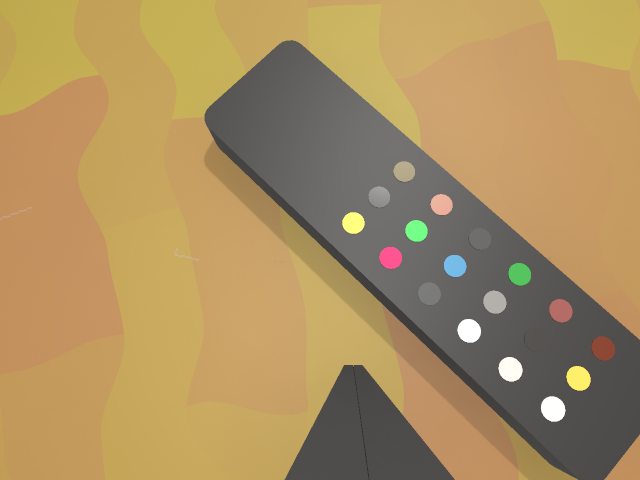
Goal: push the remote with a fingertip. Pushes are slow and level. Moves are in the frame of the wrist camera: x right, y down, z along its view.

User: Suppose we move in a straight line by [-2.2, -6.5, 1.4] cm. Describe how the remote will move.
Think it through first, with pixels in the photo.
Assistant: The push goes from [352, 380] to [286, 183].
In the photo, it goes mostly up.
The center of mass is at [420, 245].
The push's line passes left of the center of mass.
Pushing up, left of the center of mass, turns it clockwise.
Answer: It slides, and turns clockwise by about 5° (seen from above).
